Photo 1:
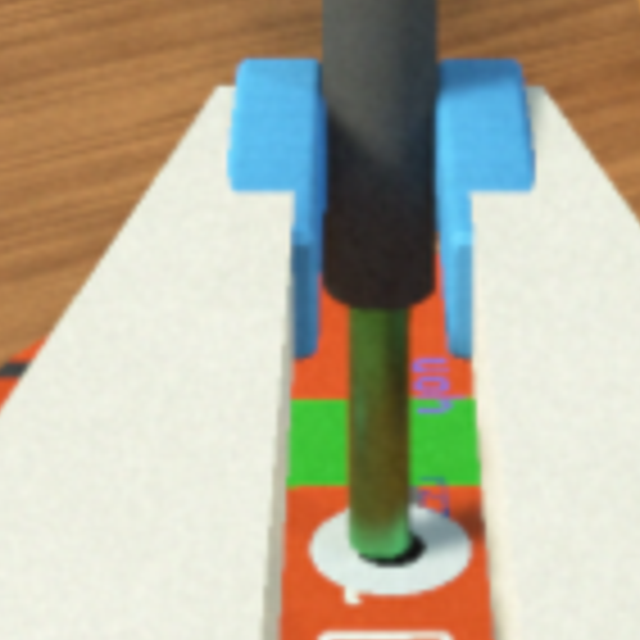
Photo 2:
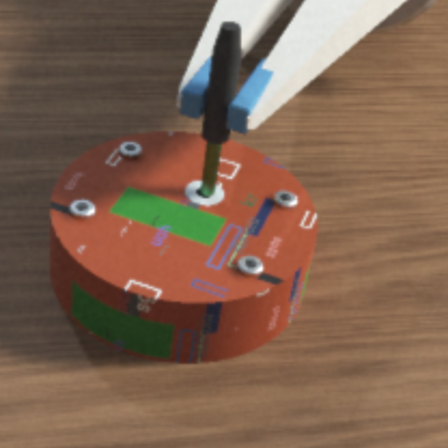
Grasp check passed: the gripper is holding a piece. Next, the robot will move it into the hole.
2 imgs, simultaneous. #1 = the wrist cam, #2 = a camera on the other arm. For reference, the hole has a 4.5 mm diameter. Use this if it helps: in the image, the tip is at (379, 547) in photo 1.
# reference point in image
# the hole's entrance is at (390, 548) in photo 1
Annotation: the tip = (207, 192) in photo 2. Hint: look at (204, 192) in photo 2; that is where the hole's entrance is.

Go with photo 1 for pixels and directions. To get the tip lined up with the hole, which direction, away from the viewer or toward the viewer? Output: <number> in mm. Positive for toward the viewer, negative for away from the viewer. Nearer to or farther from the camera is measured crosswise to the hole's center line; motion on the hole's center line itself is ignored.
-0.1
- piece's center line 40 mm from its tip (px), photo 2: (226, 60)
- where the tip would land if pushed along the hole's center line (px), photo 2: (207, 193)
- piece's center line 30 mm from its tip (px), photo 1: (380, 103)
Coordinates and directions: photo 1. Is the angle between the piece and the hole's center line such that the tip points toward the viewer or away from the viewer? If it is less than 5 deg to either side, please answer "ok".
ok
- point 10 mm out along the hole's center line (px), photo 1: (391, 404)
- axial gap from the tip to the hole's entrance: 0.2 mm
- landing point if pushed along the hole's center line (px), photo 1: (379, 549)
